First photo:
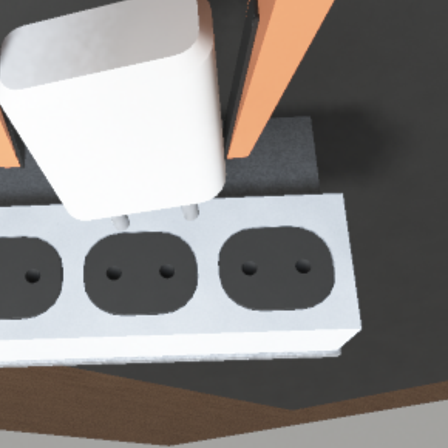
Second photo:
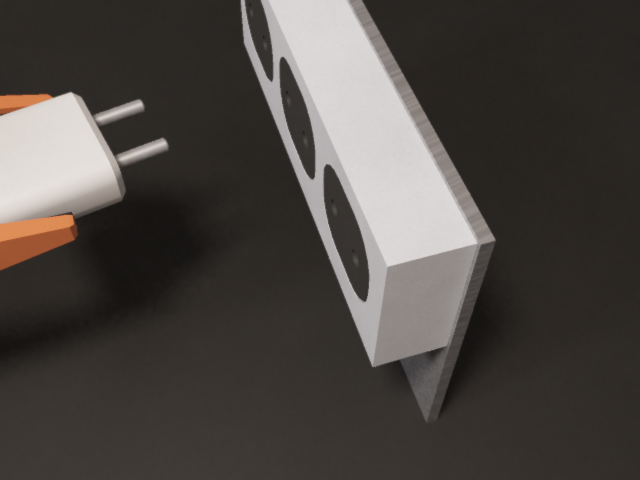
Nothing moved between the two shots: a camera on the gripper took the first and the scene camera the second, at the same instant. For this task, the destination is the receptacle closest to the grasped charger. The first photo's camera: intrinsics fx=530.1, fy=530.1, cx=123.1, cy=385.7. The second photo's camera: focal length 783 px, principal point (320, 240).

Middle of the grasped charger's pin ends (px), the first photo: (156, 219)
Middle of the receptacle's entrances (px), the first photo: (140, 272)
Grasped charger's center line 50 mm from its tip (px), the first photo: (107, 78)
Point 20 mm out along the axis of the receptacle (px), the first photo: (140, 244)
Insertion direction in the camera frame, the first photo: [0.03, 0.24, 0.97]
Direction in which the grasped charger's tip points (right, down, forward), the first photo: [0.24, 0.22, 0.95]
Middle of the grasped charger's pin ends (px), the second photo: (154, 124)
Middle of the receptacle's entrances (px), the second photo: (296, 118)
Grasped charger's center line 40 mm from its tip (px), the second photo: (26, 170)
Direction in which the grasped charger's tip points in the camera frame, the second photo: [0.87, -0.38, 0.31]
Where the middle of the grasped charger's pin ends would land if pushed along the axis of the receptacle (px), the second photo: (292, 95)
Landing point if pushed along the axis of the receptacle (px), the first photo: (153, 288)
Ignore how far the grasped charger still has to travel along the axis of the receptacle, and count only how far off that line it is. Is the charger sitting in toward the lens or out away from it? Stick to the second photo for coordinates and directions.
in
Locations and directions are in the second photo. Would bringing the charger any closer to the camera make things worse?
Yes
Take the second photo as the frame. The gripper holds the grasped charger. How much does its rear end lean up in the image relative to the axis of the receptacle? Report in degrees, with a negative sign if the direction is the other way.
-8.0
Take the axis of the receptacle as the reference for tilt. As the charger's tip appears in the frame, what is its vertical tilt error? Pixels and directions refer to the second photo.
Tip tilted up
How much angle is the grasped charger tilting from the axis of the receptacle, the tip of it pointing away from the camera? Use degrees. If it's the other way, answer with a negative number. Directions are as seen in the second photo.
8.7
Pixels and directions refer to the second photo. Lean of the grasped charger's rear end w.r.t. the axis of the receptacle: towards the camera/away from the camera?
Towards
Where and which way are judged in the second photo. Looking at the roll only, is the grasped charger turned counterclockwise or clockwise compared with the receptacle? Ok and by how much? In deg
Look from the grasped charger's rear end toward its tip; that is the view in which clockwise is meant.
0.0 degrees
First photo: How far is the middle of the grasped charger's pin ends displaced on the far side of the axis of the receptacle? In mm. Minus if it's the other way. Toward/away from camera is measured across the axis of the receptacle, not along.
-6.1
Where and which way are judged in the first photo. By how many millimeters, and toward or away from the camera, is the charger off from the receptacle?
6.1 mm toward the camera.
